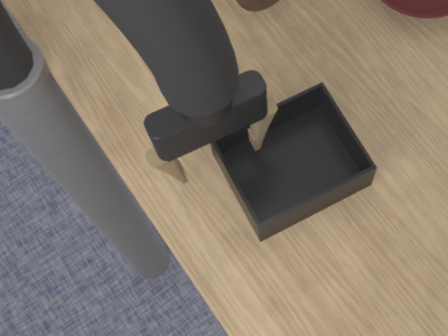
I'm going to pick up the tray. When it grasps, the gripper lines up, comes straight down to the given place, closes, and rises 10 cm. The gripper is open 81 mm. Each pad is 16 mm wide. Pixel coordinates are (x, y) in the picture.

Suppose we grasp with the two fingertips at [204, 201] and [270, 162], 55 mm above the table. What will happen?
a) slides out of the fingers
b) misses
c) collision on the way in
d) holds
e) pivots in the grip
b
